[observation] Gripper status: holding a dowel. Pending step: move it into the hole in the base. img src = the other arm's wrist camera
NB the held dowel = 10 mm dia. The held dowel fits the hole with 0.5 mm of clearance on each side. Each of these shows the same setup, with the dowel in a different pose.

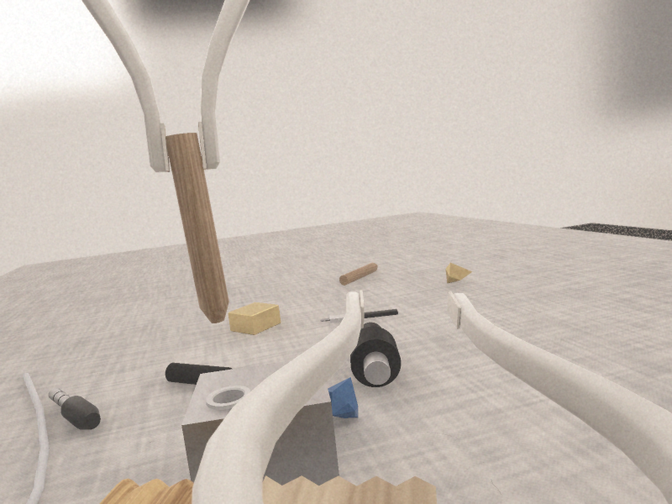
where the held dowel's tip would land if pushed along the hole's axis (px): (229, 398)
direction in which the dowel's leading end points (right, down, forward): [0.14, 0.97, 0.18]
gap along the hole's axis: 28 mm

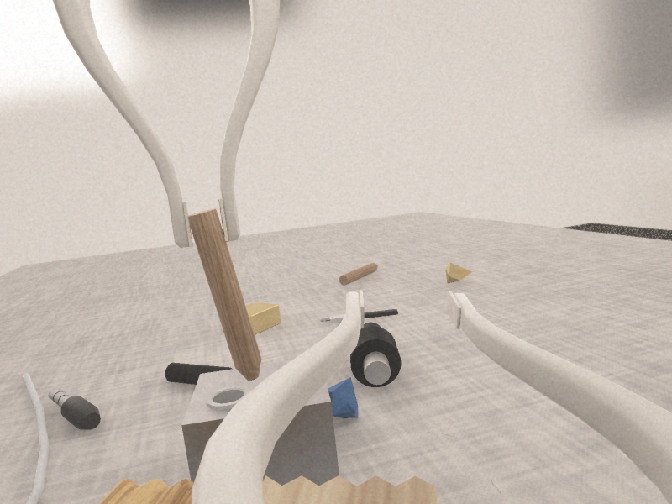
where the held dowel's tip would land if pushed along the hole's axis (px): (254, 386)
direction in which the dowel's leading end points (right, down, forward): [0.24, 0.95, 0.21]
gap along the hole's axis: 4 mm

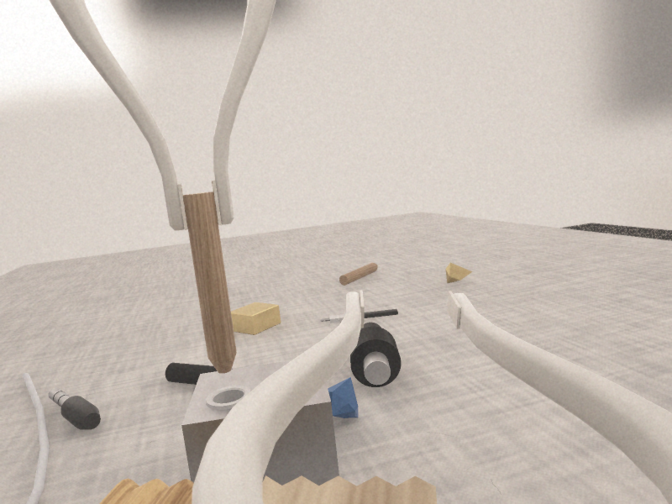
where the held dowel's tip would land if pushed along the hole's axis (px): (228, 395)
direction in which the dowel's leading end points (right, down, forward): [0.10, 0.98, 0.17]
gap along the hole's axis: 9 mm

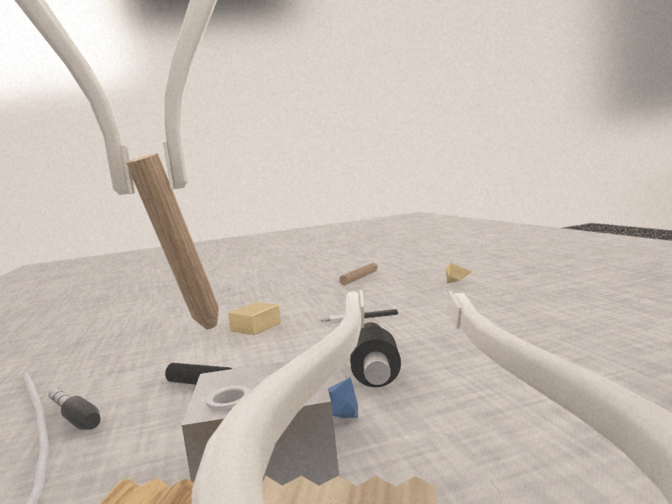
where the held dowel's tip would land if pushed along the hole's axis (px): (220, 389)
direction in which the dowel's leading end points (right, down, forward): [0.25, 0.90, 0.36]
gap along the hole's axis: 25 mm

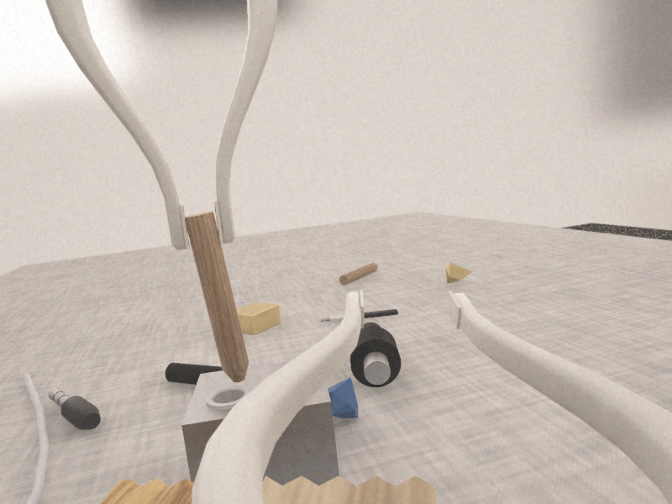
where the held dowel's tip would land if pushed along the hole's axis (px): (239, 385)
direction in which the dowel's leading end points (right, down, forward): [0.18, 0.96, 0.19]
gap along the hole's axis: 2 mm

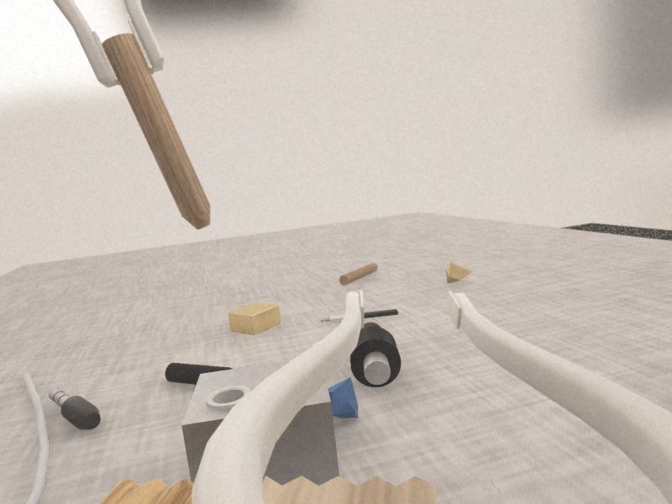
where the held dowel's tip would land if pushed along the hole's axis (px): (228, 395)
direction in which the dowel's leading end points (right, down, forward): [0.36, 0.91, 0.22]
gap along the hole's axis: 61 mm

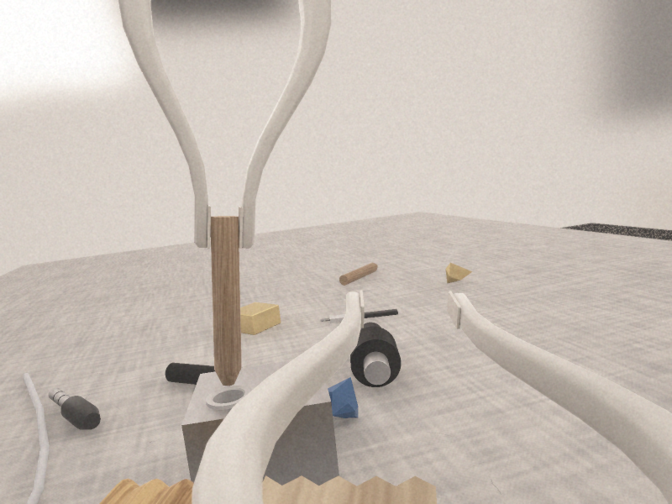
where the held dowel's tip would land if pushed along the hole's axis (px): (228, 384)
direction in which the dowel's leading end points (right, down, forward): [0.00, 0.99, 0.11]
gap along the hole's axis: 0 mm

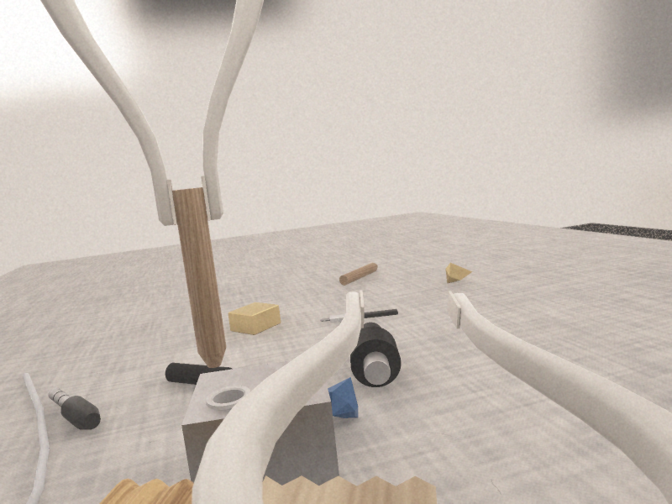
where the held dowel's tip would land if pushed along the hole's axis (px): (219, 394)
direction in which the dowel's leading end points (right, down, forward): [0.10, 0.98, 0.17]
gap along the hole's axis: 11 mm
